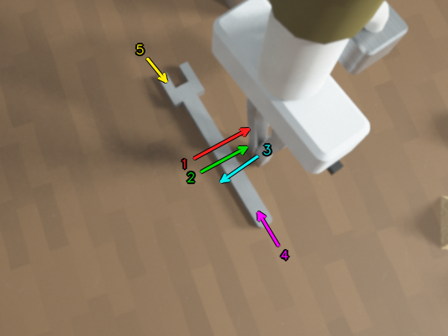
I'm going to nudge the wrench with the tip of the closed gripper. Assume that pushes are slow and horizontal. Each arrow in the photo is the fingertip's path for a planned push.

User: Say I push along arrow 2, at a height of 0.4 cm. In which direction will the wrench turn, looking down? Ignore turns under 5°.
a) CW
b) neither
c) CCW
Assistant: c
